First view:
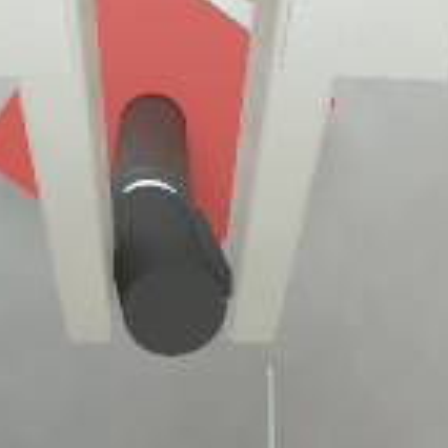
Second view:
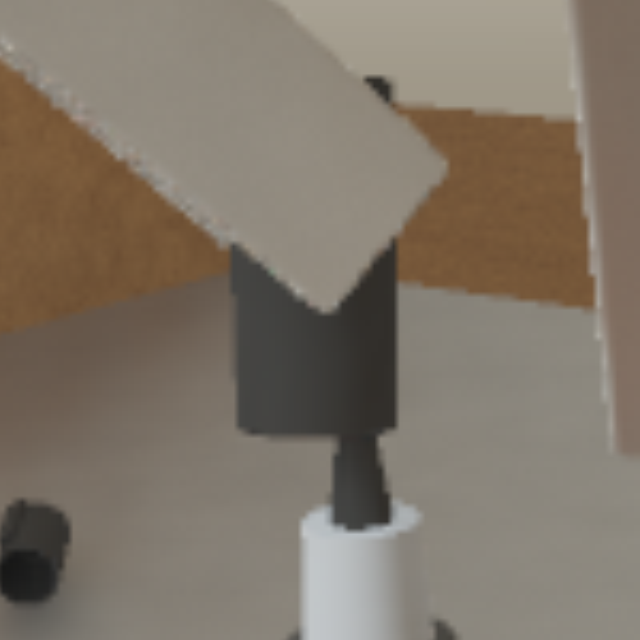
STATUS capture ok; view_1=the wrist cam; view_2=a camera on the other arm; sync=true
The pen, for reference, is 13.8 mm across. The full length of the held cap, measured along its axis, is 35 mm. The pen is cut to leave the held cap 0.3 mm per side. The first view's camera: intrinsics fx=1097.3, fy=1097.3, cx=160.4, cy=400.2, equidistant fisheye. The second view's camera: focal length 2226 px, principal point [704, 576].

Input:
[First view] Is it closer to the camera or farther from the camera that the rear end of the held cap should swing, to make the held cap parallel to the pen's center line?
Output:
Closer
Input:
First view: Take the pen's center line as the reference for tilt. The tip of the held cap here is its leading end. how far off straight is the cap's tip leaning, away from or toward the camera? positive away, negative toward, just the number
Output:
-5°
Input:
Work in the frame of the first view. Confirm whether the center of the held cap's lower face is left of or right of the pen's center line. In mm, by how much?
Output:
0.3 mm left
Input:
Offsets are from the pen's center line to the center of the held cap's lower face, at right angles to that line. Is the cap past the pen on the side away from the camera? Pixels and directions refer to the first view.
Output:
No
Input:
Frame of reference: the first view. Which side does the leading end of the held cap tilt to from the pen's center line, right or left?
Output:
Left
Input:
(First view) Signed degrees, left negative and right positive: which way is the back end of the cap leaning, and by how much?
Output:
+8°
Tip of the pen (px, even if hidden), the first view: [148, 244]
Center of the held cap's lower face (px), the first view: [147, 225]
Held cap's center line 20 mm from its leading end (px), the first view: [161, 269]
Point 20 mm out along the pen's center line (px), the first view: [146, 279]
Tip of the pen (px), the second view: [355, 436]
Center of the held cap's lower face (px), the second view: [317, 428]
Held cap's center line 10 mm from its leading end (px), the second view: [315, 331]
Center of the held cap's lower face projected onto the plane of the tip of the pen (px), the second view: [318, 442]
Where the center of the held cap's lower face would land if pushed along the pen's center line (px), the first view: [147, 223]
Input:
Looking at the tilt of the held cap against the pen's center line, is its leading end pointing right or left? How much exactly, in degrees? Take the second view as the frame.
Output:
3° left
